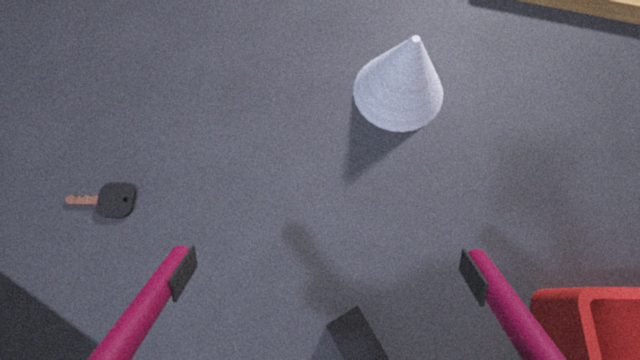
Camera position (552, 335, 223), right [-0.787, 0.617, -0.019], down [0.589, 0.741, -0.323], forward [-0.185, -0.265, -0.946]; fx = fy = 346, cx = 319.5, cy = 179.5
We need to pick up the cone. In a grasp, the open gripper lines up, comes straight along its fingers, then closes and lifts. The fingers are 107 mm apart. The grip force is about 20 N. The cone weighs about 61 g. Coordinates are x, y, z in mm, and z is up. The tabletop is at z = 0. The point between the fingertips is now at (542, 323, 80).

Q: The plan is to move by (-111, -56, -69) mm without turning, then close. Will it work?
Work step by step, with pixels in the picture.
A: Open fingertips: (324, 102) and (479, 103)
Their height above the table: 11 mm
Way in: clear.
The fingers overlap it by 12 mm from their tips.
They meet a corner or a slope.
That's too steep for friction to hold.
Answer: No

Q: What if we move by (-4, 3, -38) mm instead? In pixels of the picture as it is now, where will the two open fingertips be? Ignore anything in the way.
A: (231, 263) and (441, 266)

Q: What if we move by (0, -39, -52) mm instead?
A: (193, 213) and (378, 214)

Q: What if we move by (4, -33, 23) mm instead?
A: (117, 183) and (408, 185)

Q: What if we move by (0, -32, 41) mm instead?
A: (98, 161) and (435, 163)

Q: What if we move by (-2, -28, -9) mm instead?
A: (176, 206) and (411, 208)

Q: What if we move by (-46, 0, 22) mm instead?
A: (279, 172) and (570, 174)

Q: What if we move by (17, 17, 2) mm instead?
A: (180, 319) and (463, 324)

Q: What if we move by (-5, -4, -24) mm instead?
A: (218, 247) and (442, 249)
